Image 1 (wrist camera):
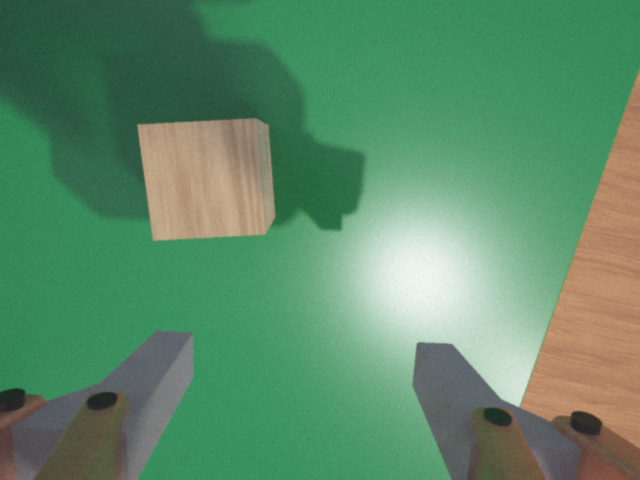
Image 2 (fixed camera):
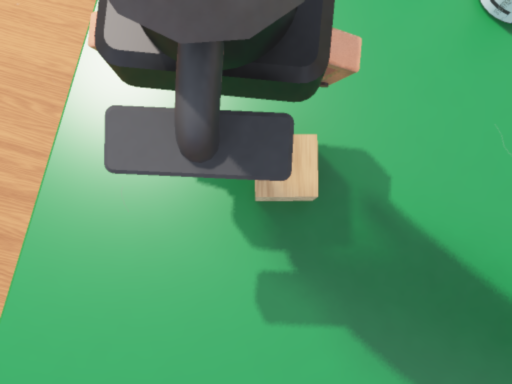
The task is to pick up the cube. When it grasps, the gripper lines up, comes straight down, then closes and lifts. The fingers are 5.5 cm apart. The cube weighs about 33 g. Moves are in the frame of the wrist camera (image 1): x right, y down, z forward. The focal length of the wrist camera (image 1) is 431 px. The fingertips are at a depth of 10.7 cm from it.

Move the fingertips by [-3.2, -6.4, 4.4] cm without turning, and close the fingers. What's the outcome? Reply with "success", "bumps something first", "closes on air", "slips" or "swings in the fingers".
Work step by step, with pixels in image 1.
Open fingertips: [138, 139] and [295, 147]
Their height above the table: 2.6 cm
Way in: clear.
The fingers overlap it by 1.2 cm from their tips.
Width at the pads: 3.7 cm
Once gripped, the pads press on it head-on.
Weight: about 33 g
Center of mass: [215, 177], 1.4 cm horizontally from the middle of where it's gripped
The pads can hold that.
Answer: success
